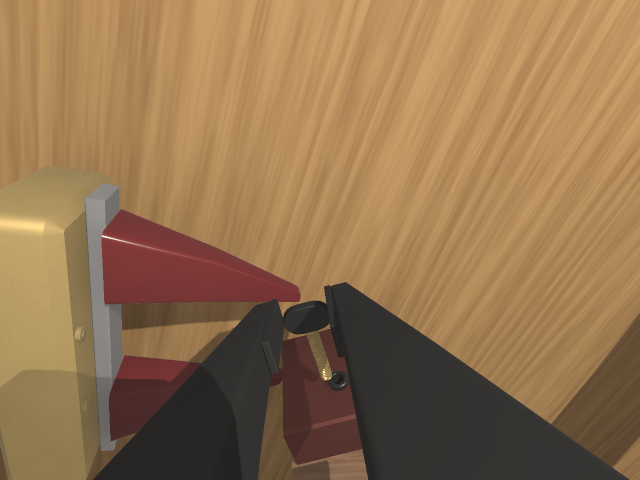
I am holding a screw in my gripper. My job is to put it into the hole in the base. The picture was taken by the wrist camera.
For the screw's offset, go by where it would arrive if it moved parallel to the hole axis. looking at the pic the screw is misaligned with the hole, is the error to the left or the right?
to the left

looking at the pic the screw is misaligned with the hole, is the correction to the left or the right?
to the right

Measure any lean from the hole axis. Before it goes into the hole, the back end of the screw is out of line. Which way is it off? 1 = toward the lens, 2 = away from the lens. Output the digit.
1

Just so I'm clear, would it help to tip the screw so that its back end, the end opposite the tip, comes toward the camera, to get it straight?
No

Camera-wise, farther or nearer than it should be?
Nearer

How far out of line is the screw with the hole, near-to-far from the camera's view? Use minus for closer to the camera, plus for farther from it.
-3.2 mm
